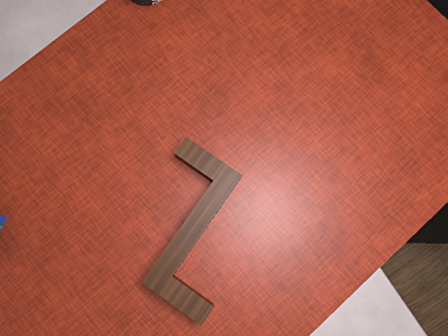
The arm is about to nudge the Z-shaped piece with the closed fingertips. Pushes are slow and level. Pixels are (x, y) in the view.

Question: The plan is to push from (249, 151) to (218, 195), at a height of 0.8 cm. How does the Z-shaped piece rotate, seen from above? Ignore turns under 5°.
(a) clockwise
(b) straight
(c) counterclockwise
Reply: b

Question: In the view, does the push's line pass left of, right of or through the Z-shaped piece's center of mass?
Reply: Through it
